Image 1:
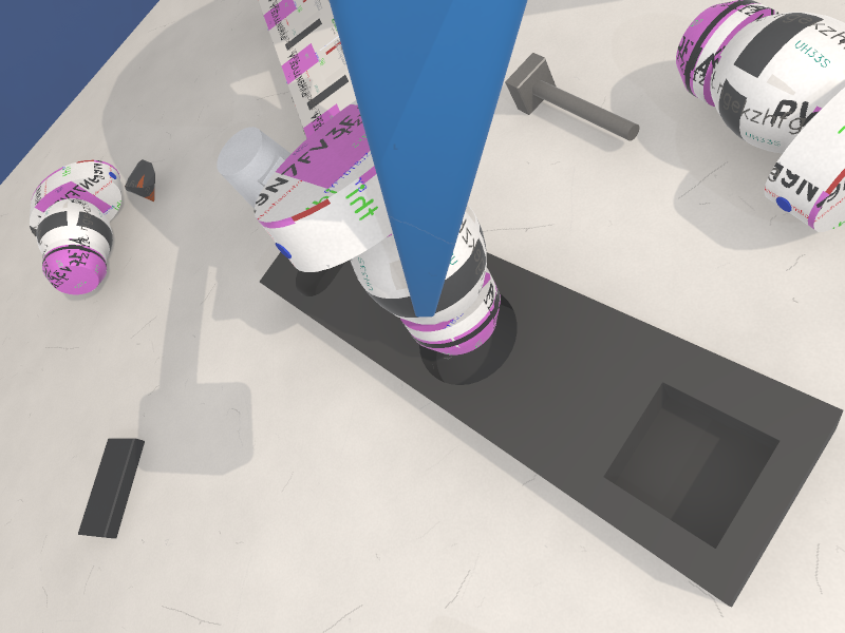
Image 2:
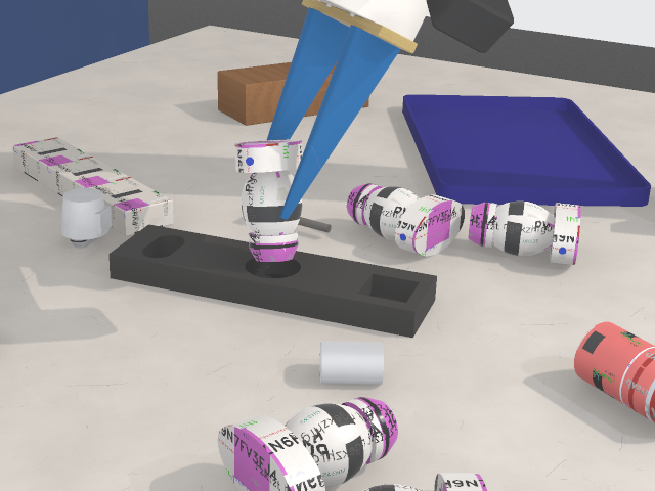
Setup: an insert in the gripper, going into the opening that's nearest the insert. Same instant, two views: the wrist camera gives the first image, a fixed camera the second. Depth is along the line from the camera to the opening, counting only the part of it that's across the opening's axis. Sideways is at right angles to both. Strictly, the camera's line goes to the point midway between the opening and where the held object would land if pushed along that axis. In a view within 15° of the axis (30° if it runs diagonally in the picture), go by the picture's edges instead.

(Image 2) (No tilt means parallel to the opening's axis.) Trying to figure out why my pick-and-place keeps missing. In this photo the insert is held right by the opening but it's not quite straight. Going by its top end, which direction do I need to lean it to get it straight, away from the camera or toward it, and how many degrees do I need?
Toward the camera, 16°
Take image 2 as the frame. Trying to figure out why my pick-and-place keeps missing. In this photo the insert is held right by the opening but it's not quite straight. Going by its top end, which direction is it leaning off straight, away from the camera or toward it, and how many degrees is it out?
Away from the camera, 16°
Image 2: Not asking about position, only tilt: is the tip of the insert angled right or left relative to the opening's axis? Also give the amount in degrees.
right, 4 degrees
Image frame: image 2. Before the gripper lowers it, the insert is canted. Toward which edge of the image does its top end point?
Left
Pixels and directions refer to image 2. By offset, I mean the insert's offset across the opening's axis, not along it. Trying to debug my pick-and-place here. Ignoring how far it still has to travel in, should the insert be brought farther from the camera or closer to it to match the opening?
Closer
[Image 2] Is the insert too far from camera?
Yes
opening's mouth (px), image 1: (466, 334)
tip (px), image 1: (463, 326)
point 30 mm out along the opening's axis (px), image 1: (422, 292)
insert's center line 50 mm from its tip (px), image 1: (389, 201)
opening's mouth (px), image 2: (272, 266)
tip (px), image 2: (274, 259)
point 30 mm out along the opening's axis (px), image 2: (273, 219)
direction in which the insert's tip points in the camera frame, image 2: [0.04, 0.99, 0.14]
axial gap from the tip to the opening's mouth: 0.4 cm
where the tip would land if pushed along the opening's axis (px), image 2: (274, 265)
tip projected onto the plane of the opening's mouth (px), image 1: (468, 332)
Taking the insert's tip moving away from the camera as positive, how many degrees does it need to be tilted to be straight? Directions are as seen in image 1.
12°
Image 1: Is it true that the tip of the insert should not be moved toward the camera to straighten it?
Yes
